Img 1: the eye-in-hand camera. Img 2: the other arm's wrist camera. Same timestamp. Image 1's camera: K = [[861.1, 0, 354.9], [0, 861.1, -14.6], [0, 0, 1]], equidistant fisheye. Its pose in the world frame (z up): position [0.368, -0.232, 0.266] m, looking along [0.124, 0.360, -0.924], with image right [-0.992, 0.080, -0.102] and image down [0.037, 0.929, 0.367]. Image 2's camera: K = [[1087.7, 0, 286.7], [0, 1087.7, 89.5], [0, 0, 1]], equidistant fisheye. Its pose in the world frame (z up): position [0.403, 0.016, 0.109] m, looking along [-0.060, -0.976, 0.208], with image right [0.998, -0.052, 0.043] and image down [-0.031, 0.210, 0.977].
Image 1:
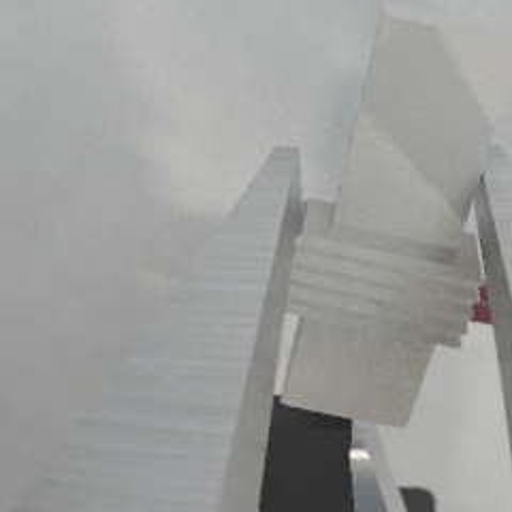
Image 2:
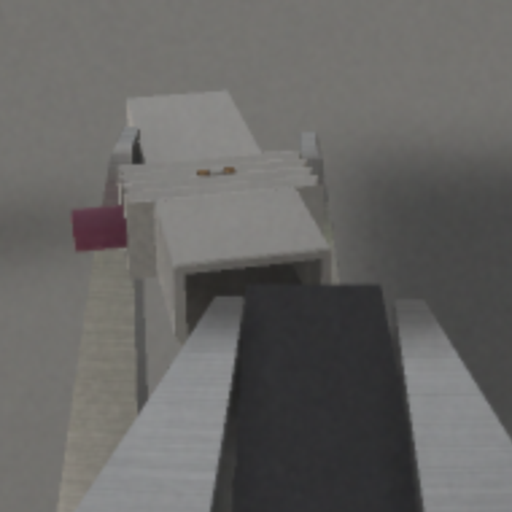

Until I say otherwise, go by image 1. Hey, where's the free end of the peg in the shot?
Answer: (302, 411)
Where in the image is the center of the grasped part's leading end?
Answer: (345, 394)
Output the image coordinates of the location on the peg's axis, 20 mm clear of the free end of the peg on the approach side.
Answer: (296, 327)
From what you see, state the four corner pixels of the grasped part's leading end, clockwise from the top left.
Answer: (288, 359), (406, 383), (406, 430), (279, 404)
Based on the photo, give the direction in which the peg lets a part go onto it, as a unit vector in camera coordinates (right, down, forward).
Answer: [0.02, 0.96, 0.29]
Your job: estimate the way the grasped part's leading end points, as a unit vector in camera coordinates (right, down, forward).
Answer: [-0.22, 0.95, 0.23]
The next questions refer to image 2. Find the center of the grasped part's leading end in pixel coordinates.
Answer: (254, 297)
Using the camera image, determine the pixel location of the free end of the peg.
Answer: (313, 313)
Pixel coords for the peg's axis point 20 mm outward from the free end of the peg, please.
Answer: (309, 248)
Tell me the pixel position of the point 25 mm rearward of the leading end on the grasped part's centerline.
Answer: (219, 214)
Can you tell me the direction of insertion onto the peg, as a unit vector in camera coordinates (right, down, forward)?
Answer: [0.01, 0.29, -0.96]
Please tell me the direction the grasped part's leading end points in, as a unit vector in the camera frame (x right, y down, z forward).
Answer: [0.24, 0.35, -0.91]
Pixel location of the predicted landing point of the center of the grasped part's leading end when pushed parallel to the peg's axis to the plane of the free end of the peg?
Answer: (253, 317)
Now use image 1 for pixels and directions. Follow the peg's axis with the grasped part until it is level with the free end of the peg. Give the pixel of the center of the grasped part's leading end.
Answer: (346, 416)
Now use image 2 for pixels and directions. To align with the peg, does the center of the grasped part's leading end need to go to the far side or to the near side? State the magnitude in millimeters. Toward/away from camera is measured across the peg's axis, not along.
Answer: 0.6 mm to the near side
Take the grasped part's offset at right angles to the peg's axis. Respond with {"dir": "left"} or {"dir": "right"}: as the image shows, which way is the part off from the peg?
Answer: {"dir": "left"}
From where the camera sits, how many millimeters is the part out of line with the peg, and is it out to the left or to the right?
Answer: 7.8 mm, to the left
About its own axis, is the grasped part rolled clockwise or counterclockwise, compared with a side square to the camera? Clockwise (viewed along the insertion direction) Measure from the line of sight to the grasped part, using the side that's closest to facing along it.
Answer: counterclockwise
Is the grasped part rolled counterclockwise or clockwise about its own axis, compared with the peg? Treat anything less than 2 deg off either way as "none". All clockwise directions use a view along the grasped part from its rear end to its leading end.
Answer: none
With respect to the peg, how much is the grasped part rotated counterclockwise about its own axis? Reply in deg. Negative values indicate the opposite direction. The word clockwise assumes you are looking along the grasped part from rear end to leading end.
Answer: 0
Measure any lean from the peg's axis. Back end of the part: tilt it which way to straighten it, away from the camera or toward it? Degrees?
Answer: Away from the camera, 4°
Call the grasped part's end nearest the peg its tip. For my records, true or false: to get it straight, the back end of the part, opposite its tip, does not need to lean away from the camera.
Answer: False
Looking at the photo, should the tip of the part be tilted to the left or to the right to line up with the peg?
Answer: To the left.
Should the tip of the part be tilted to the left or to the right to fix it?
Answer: The tip should be tilted to the left.
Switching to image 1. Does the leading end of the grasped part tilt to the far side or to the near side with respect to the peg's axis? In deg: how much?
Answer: 2 deg to the near side
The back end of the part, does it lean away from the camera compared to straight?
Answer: Yes
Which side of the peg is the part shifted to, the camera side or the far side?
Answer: The camera side, 1.6 mm.
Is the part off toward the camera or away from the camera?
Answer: toward the camera
